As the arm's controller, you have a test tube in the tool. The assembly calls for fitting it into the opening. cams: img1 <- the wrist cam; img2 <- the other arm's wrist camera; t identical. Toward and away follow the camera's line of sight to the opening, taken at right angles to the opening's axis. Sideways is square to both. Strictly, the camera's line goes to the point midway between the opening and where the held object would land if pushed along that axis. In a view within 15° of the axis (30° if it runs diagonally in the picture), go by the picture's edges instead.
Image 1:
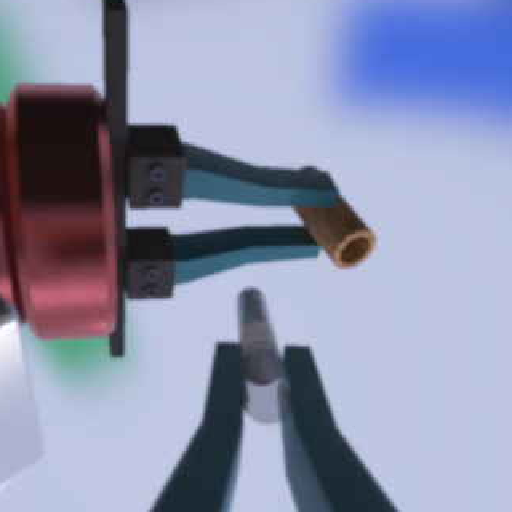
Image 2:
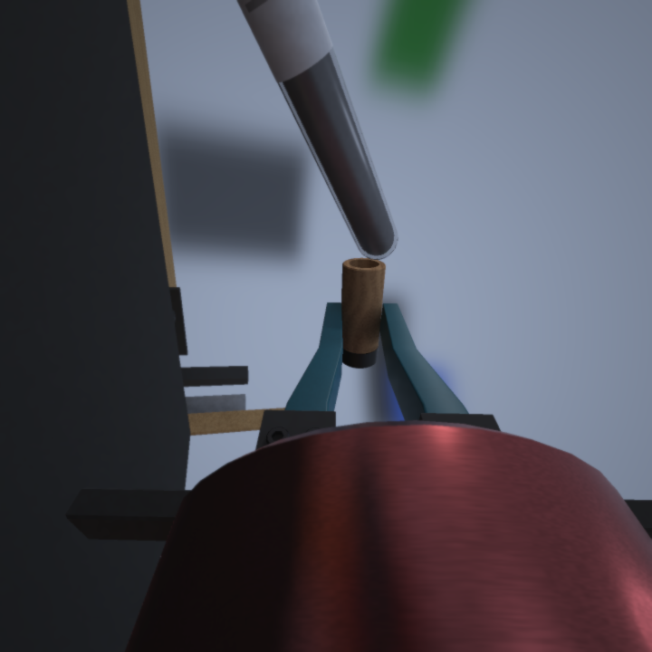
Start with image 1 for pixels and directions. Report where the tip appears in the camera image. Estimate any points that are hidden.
[250, 298]
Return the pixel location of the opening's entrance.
[354, 250]
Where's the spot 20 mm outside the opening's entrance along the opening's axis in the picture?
[385, 289]
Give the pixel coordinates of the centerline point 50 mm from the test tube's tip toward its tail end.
[260, 358]
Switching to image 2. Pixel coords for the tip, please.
[383, 253]
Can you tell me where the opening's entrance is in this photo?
[364, 263]
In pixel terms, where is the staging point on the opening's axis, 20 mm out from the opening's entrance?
[367, 205]
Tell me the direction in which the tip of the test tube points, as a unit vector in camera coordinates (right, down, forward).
[0.42, 0.57, 0.71]
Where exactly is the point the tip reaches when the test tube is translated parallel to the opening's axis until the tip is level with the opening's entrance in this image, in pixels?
[377, 317]
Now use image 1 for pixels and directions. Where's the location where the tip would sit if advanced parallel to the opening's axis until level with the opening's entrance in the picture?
[231, 266]
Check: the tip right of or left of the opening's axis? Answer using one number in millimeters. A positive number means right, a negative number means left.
-34
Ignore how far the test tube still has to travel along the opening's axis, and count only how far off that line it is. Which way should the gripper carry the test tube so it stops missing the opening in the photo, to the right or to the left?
It should carry it to the right.
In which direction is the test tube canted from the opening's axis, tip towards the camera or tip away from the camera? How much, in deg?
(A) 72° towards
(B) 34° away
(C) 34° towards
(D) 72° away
B
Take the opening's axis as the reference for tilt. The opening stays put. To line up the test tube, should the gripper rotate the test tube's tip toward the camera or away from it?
Rotate the tip 34° toward the camera.
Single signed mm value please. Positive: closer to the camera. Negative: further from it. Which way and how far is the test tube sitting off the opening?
29
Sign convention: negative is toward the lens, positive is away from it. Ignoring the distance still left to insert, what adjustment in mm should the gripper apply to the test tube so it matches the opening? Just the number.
29
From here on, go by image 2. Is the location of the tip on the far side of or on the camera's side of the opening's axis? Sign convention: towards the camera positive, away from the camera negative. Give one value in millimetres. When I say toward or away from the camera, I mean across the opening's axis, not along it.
44
